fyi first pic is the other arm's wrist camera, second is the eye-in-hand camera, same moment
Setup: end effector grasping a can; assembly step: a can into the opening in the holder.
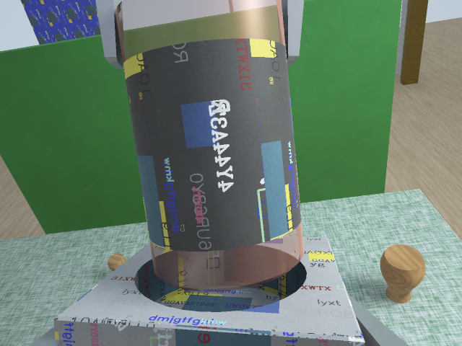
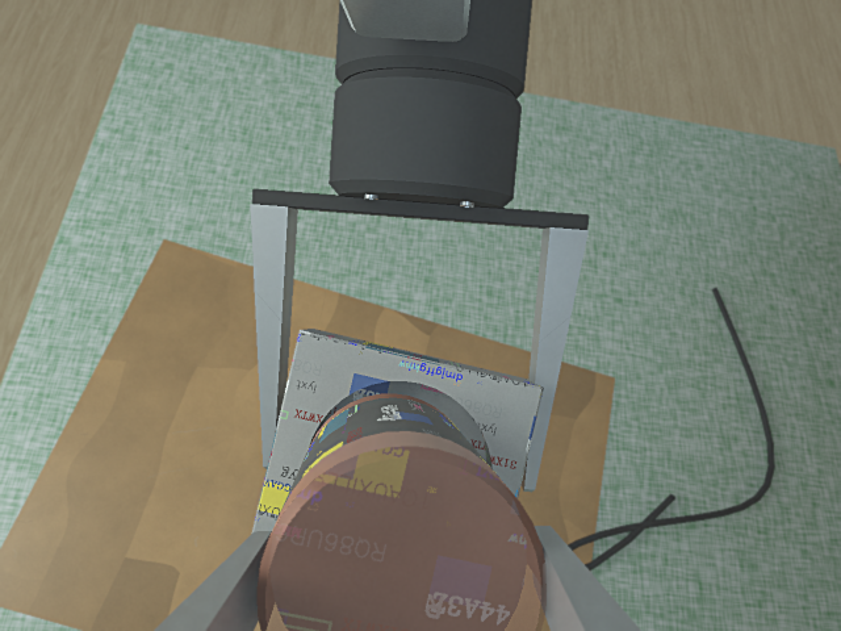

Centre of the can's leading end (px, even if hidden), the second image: (388, 477)
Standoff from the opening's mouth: 4.3 mm
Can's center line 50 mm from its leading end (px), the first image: (214, 135)
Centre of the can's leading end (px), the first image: (229, 258)
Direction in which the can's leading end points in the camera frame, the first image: [0.11, 0.99, 0.13]
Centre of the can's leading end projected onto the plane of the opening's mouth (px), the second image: (389, 474)
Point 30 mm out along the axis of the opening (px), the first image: (219, 196)
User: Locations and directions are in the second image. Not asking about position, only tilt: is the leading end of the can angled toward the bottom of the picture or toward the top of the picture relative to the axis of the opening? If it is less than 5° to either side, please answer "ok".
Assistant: ok
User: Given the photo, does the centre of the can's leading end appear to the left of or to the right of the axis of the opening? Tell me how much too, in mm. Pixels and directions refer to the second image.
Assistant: Left, 3.4 mm
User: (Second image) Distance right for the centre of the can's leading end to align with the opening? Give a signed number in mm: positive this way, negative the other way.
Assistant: 3.4
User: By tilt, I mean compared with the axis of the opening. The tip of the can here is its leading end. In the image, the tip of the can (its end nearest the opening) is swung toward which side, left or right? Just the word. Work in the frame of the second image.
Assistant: left
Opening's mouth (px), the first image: (221, 269)
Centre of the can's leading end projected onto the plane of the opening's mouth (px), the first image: (229, 268)
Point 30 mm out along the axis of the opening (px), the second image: (394, 498)
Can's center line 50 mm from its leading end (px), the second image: (394, 521)
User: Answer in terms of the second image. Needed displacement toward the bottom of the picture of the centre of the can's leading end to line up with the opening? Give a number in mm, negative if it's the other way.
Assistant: 0.3
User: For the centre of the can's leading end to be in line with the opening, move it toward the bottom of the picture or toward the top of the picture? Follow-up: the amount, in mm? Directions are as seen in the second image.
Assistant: Down, 0.3 mm
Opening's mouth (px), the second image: (398, 474)
